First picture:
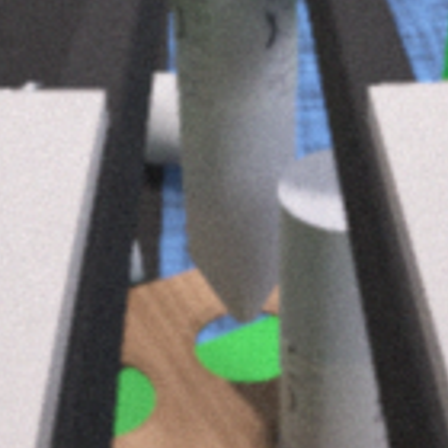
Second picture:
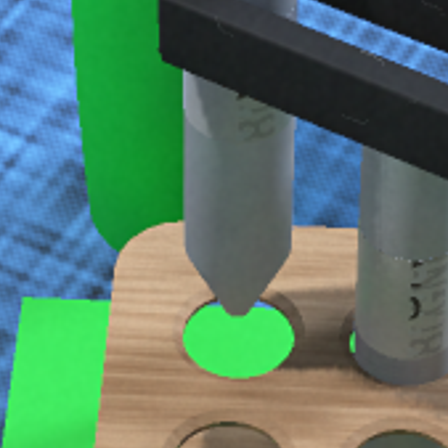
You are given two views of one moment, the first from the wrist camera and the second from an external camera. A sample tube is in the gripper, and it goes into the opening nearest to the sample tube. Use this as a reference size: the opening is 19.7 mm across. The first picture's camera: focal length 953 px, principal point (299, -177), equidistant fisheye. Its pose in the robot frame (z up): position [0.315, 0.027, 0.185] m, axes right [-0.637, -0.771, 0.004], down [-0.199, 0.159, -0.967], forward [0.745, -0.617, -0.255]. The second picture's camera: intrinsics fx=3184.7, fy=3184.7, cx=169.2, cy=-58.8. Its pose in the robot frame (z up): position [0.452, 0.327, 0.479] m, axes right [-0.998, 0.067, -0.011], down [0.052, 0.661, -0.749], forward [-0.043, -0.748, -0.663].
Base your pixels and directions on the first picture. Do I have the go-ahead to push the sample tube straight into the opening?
Yes. It's lined up and straight, so push it straight in.

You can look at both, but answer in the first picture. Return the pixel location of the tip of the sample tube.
(244, 314)

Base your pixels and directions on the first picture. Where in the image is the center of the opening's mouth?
(248, 339)

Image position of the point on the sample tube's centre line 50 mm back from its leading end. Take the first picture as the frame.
(236, 82)

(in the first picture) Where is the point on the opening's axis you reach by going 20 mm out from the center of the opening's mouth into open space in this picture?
(245, 260)

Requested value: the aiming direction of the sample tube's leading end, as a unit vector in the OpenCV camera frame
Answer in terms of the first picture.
[0.00, 0.97, 0.26]

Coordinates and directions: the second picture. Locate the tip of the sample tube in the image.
(237, 307)

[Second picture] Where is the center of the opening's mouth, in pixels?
(238, 330)

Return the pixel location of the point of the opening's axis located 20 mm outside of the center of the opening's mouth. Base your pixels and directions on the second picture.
(238, 253)

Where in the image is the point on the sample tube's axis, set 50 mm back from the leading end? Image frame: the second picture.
(239, 103)

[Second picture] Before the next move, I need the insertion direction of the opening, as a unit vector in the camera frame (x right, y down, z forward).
[0.01, 0.75, 0.66]

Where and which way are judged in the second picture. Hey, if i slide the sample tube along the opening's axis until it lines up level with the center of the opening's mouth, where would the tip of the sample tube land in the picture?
(237, 332)

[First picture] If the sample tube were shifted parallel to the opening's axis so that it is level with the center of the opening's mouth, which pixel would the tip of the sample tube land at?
(245, 339)

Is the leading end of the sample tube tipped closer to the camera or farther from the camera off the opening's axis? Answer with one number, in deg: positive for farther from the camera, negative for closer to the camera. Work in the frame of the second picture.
0

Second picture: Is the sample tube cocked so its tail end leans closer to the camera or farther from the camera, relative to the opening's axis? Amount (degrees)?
0 degrees
